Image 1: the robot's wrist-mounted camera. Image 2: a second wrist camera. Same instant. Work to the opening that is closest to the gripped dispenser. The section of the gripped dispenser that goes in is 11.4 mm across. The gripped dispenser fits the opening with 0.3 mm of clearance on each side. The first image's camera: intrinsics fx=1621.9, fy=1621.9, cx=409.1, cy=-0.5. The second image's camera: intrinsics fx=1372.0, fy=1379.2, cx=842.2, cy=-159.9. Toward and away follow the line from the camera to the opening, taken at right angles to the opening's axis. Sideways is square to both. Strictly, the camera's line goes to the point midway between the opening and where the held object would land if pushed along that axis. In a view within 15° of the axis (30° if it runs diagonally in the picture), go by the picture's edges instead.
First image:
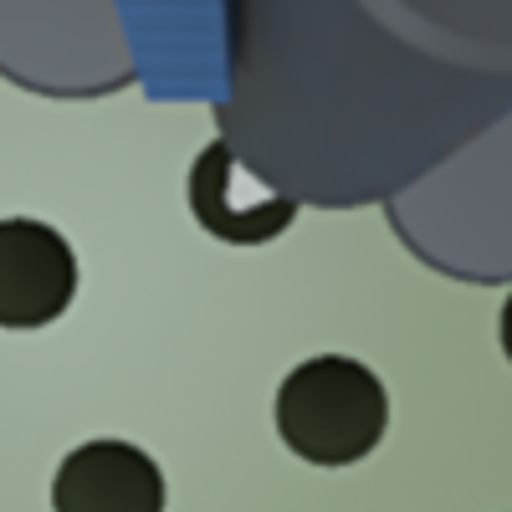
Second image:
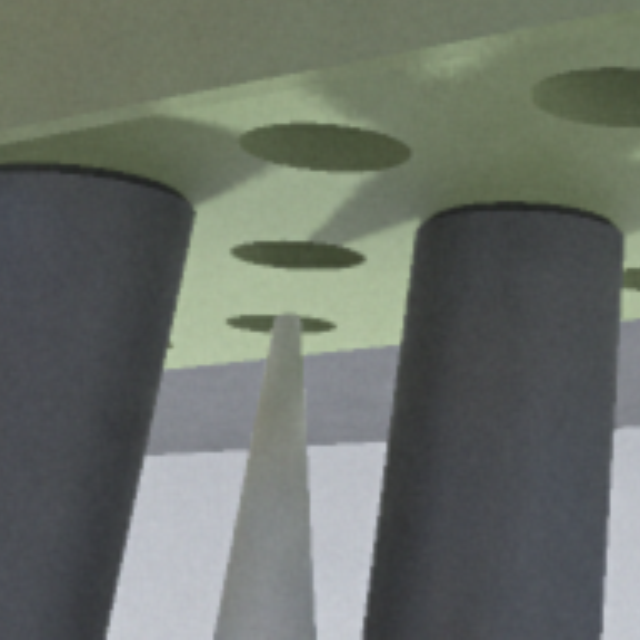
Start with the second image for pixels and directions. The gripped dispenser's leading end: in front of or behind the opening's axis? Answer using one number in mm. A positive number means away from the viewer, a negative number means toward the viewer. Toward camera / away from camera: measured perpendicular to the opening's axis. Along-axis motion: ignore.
0
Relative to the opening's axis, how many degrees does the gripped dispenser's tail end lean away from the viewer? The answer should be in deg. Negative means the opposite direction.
-23
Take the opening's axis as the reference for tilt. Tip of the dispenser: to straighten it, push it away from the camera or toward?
Toward
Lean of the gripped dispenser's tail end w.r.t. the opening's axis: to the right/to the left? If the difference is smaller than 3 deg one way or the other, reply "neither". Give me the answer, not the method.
Right
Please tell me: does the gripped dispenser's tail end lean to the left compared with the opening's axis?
No
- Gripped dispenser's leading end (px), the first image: (239, 197)
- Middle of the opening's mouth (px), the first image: (244, 188)
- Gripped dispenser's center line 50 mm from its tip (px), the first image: (333, 83)
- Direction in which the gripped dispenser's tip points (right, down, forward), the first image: [-0.23, 0.28, 0.93]
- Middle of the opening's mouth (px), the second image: (299, 255)
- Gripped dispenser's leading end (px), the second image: (287, 320)
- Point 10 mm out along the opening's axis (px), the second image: (279, 368)
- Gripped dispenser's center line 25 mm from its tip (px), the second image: (267, 602)
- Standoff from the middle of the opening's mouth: 6 mm
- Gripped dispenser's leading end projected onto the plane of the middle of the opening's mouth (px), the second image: (298, 255)
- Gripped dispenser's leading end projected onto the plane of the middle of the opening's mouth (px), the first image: (244, 187)
